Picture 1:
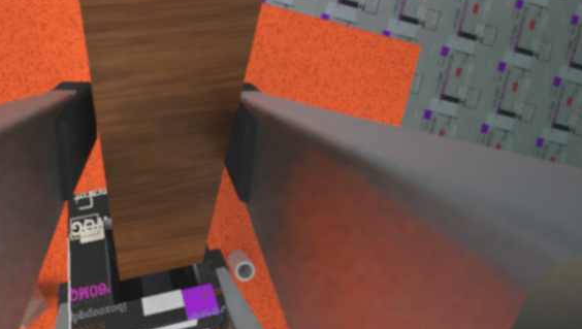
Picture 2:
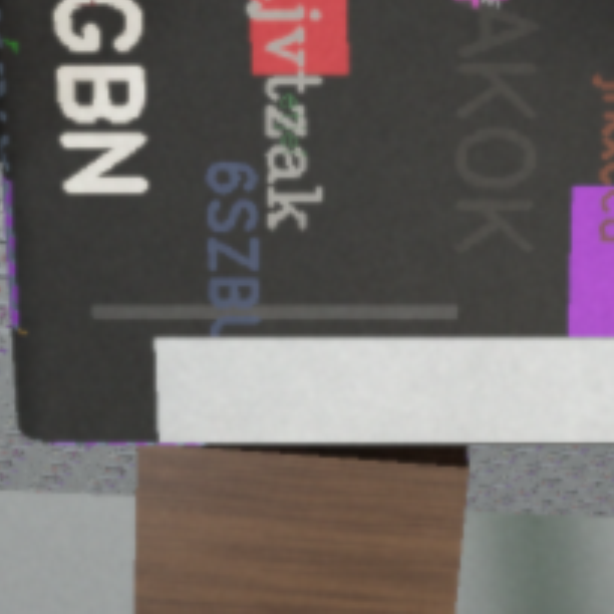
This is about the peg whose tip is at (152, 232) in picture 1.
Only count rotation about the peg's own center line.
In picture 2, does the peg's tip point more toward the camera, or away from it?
Toward

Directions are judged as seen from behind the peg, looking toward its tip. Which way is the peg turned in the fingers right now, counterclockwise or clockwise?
Counterclockwise
